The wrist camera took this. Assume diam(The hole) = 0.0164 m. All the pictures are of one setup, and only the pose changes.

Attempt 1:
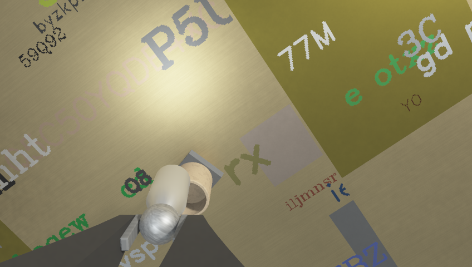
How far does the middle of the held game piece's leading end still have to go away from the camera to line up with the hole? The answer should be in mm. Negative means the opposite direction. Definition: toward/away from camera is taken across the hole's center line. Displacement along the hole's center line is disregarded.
+8.8
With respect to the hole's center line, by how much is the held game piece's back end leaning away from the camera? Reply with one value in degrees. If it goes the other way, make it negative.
-1.1
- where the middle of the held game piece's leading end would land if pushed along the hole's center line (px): [174, 175]
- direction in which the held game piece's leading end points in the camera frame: [-0.05, -0.31, 0.95]

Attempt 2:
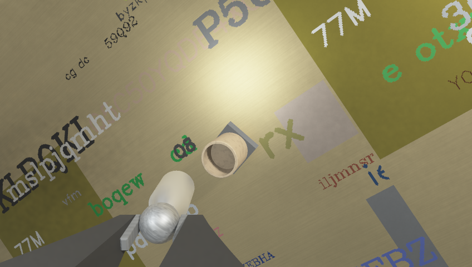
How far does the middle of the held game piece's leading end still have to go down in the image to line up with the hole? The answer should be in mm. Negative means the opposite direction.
-4.2
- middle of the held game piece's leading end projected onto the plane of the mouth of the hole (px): [202, 166]
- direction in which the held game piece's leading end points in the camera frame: [0.00, -0.21, 0.98]
